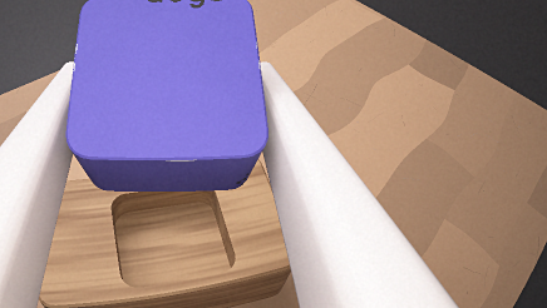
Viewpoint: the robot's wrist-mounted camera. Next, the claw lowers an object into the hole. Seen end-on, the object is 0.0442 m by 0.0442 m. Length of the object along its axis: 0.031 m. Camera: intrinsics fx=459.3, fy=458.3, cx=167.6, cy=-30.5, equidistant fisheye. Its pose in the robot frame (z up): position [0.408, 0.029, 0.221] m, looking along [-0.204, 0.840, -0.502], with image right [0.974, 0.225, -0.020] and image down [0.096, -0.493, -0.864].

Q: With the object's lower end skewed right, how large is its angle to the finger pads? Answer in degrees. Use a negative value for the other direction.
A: +1
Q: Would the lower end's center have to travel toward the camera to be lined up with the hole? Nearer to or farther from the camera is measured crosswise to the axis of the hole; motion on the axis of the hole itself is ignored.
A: No
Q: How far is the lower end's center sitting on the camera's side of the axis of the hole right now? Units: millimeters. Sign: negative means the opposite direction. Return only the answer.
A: +4.7
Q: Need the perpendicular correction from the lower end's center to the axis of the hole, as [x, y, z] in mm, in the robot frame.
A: [-1.8, 4.4, 0.0]
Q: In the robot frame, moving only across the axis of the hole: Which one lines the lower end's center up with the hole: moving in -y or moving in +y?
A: +y
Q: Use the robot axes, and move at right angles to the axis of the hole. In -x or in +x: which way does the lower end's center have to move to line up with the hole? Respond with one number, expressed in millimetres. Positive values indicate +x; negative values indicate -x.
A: -1.8
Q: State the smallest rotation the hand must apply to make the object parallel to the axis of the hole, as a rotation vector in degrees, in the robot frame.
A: [-19, -4, 0]
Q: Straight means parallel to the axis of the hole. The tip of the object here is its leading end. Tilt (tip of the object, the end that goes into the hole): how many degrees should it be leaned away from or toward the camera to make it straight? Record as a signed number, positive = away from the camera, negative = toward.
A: -19°
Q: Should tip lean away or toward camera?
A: toward
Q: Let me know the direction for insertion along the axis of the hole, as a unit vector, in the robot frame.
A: [0.00, 0.00, -1.00]
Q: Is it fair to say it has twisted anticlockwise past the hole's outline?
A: No
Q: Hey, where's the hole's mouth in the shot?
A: (170, 232)
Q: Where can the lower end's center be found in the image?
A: (168, 118)
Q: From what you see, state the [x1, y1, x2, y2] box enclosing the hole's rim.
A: [109, 179, 239, 289]
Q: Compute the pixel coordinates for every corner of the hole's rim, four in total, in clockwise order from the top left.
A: (109, 195), (211, 179), (239, 269), (122, 289)
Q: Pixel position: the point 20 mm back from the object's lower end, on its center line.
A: (167, 89)
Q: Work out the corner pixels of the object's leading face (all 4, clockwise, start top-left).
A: (100, 55), (236, 53), (248, 187), (90, 189)
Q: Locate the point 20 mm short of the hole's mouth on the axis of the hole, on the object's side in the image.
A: (169, 210)
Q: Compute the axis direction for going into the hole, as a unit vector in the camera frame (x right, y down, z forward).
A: [0.02, 0.86, 0.50]
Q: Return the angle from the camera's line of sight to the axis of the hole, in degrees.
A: 27°
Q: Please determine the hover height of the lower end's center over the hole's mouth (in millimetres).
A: 82.2 mm
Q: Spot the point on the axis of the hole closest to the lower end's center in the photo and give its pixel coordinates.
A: (166, 107)
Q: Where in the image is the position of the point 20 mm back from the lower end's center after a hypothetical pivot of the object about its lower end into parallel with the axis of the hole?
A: (167, 68)
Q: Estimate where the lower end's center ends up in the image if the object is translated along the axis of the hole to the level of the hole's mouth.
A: (172, 241)
